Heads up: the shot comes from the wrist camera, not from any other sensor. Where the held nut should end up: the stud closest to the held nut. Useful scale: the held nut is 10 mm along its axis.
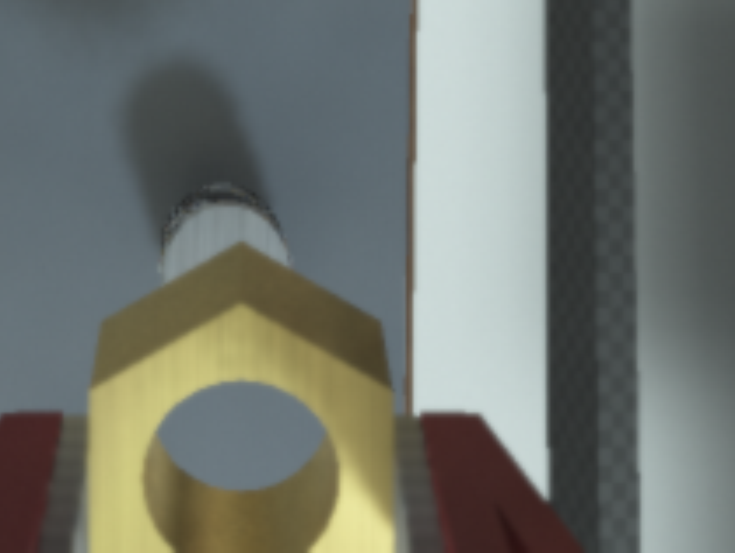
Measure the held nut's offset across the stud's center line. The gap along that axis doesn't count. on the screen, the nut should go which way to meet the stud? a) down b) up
b
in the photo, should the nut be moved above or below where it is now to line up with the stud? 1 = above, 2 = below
1
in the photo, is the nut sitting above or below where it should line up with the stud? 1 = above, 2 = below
2
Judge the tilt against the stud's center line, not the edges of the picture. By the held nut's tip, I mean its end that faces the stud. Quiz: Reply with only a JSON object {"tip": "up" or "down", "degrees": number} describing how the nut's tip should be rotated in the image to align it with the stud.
{"tip": "down", "degrees": 15.8}
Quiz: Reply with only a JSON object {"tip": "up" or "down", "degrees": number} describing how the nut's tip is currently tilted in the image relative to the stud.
{"tip": "up", "degrees": 15.8}
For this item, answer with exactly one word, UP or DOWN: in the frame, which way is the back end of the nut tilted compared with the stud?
DOWN
